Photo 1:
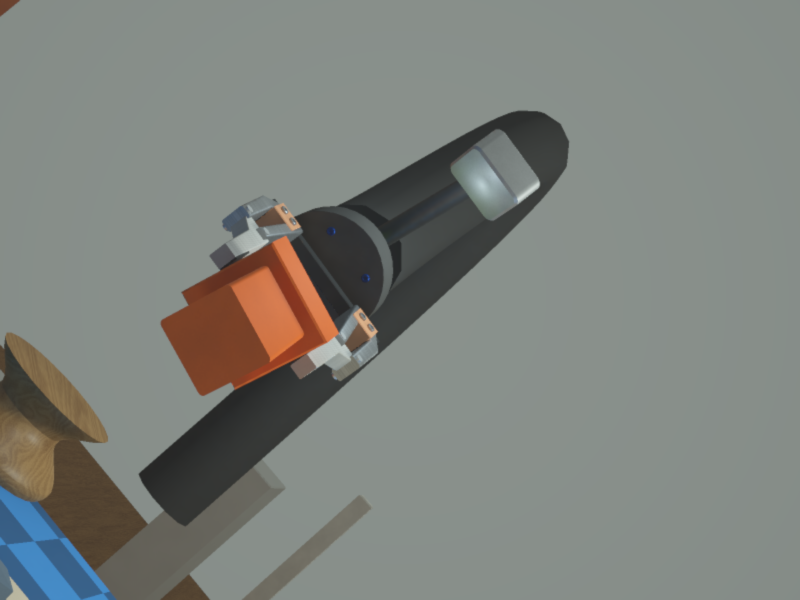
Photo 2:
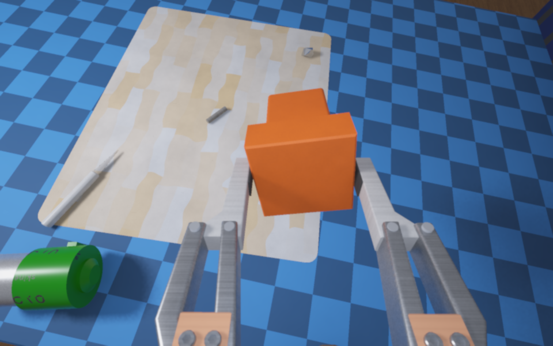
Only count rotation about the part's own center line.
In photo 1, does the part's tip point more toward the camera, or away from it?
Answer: toward
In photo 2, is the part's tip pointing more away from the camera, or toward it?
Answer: away
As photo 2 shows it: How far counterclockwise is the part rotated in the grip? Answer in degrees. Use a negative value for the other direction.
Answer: 8.3
